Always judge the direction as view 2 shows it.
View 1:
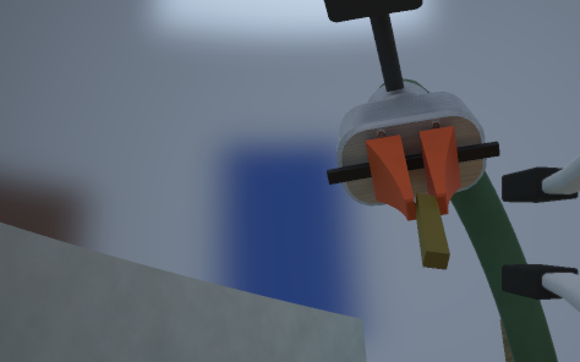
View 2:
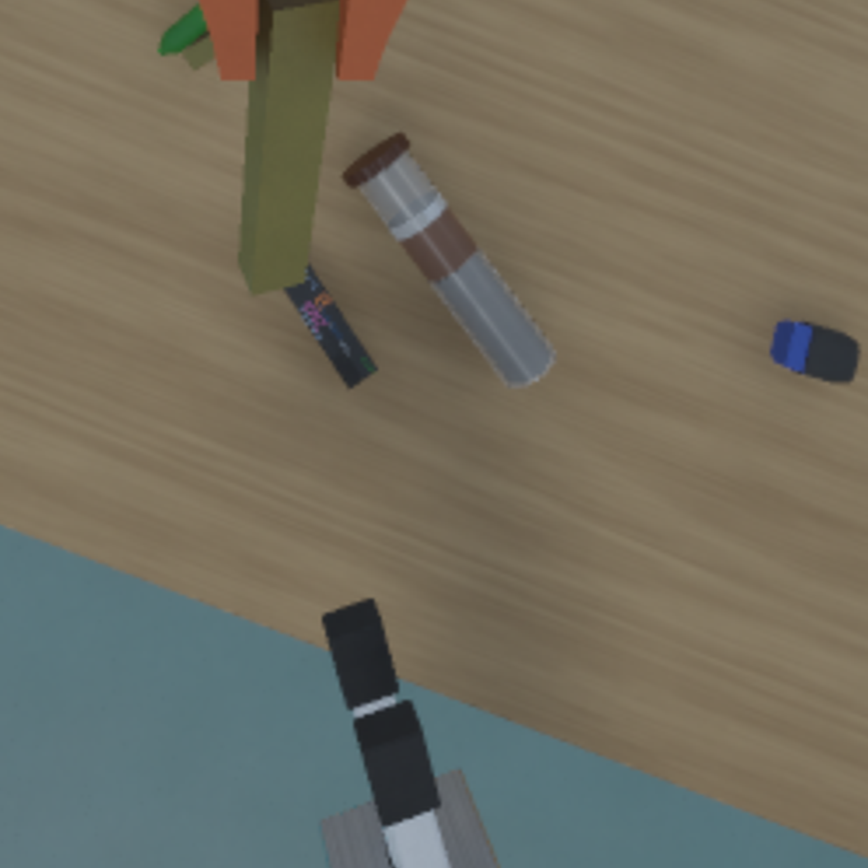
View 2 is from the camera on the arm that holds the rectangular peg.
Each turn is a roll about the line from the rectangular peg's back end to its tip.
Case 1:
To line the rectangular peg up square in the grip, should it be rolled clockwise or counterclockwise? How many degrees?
18° clockwise
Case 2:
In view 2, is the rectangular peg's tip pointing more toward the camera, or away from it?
away
